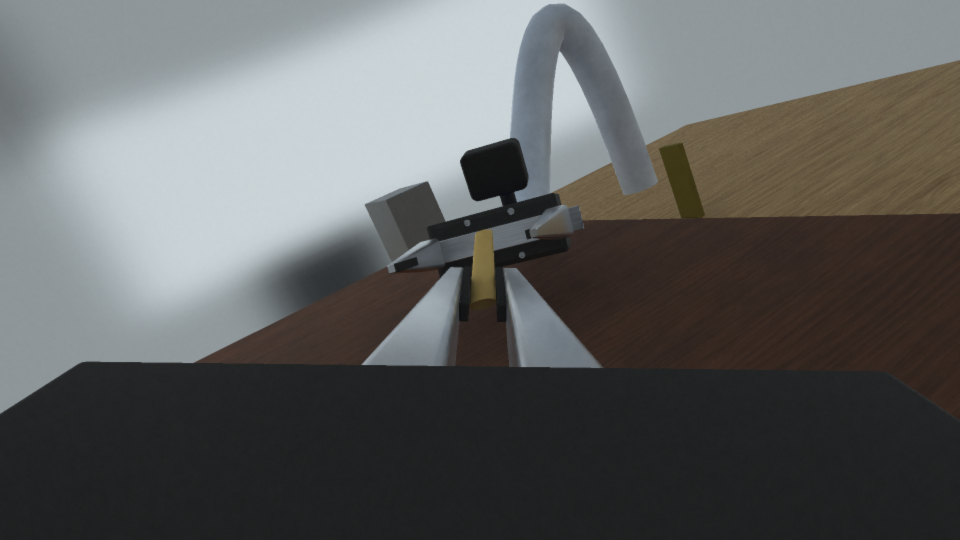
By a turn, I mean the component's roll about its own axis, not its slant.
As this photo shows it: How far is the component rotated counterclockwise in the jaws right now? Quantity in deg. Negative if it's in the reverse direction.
+14.9
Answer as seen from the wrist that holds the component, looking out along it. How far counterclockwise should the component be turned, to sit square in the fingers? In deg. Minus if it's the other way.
-14.9
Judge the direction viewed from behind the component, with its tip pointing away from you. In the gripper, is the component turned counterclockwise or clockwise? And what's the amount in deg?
14.9° counterclockwise
